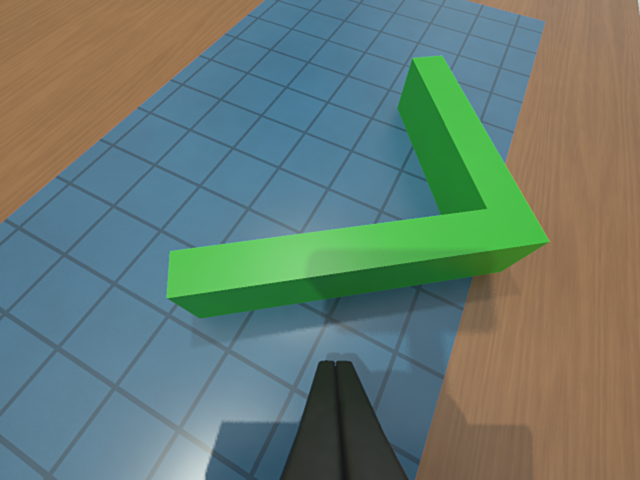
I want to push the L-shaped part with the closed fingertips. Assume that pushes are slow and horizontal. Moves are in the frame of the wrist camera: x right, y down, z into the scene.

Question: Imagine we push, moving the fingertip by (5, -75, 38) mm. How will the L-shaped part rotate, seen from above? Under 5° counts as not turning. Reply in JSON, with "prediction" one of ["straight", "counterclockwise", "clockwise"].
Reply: {"prediction": "clockwise"}

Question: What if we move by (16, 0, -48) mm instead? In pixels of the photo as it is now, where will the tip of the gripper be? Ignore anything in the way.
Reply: (417, 454)
